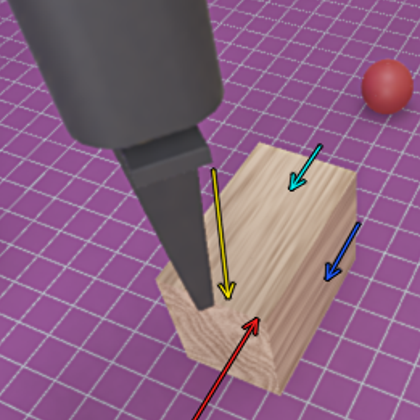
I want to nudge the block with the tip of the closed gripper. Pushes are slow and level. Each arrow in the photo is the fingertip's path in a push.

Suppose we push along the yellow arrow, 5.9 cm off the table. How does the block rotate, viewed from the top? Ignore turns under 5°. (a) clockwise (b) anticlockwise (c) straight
b

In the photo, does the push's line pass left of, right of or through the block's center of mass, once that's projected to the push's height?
Left of it

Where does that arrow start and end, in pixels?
From (213, 170) to (228, 297)
